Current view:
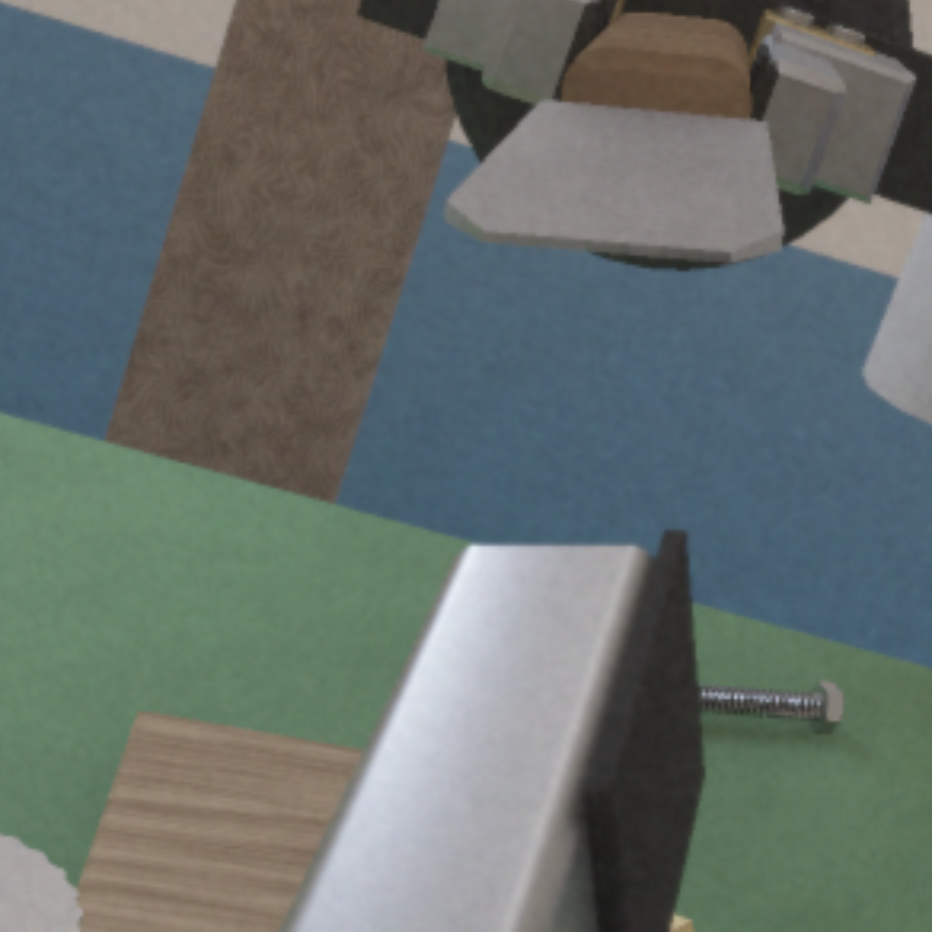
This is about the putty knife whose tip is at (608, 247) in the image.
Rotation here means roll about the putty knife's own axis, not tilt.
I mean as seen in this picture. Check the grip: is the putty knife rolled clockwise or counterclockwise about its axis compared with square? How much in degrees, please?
counterclockwise, 13.9°
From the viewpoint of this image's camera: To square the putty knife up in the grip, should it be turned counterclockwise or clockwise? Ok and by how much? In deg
clockwise, 13.9°
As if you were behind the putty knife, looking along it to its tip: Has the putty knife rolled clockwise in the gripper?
yes
